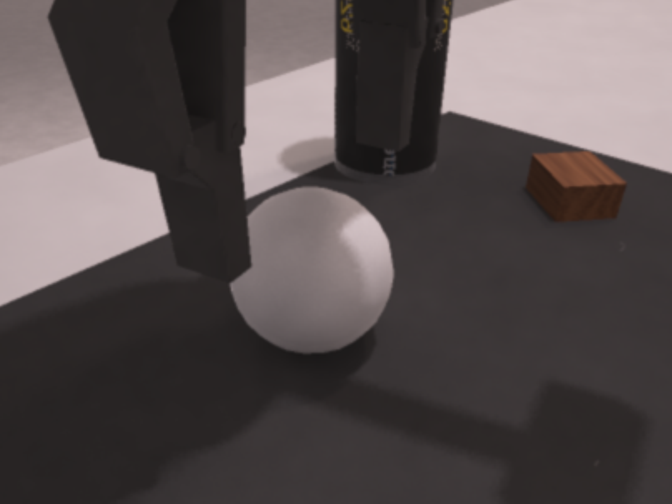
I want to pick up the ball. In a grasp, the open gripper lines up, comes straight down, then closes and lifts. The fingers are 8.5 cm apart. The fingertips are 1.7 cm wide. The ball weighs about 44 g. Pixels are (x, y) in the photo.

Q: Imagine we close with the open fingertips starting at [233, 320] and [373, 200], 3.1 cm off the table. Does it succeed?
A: Yes
